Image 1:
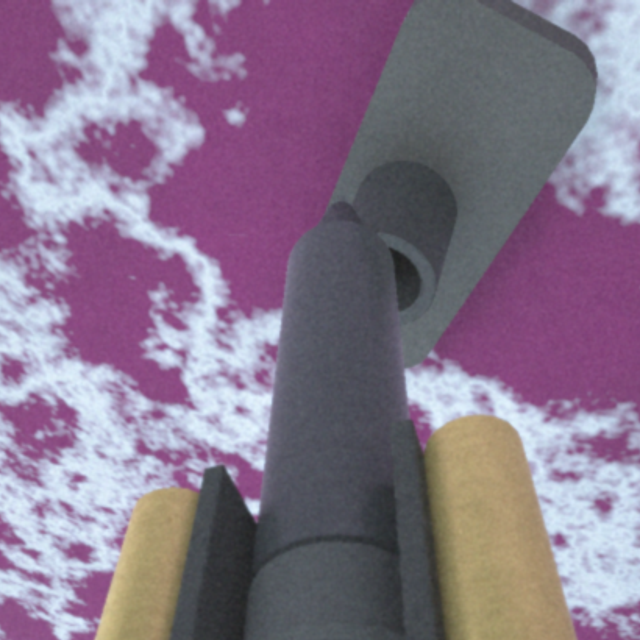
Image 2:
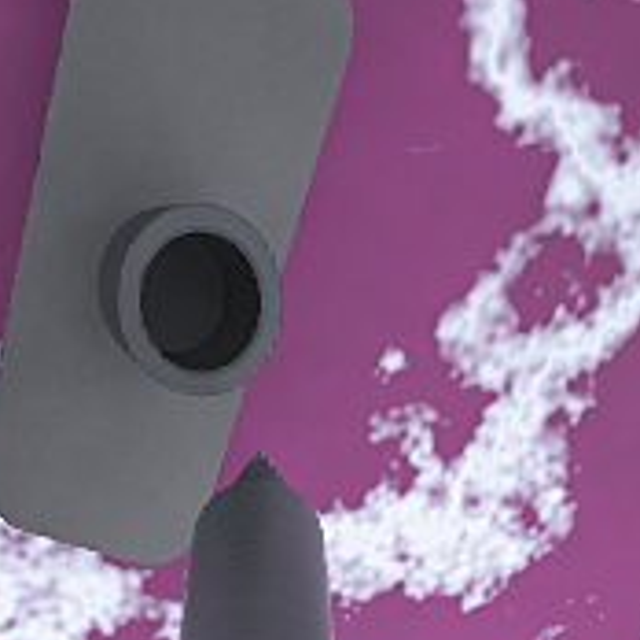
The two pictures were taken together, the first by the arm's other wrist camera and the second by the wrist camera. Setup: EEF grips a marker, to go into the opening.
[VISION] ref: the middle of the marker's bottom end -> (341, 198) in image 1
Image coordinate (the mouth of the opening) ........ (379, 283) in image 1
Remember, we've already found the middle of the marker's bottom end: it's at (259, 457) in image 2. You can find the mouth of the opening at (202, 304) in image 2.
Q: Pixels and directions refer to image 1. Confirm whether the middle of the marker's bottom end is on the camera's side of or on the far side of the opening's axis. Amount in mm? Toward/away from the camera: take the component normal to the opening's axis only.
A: 18.4 mm to the camera's side
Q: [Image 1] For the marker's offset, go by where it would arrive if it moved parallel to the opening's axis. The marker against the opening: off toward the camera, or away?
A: toward the camera
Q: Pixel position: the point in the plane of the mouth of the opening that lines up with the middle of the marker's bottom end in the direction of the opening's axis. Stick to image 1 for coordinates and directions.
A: (344, 190)
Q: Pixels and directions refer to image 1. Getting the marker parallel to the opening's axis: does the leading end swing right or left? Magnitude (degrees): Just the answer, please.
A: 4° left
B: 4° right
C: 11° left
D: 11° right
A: D
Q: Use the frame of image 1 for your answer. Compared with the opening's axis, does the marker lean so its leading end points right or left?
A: Left
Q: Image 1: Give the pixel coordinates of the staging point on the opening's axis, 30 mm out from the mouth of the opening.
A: (347, 373)
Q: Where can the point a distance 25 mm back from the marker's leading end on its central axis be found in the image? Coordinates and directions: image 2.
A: (258, 524)
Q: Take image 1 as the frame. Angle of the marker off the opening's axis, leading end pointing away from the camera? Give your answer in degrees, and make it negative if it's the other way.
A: 14
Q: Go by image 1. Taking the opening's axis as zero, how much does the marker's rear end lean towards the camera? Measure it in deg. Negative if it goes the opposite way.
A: 14
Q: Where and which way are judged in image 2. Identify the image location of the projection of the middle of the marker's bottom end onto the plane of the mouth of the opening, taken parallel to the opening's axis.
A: (255, 453)
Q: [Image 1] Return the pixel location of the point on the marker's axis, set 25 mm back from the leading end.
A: (340, 255)
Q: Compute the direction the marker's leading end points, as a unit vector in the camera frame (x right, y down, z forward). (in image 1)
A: [0.01, -0.67, 0.74]
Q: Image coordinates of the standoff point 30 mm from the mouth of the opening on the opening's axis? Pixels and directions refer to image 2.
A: (247, 322)
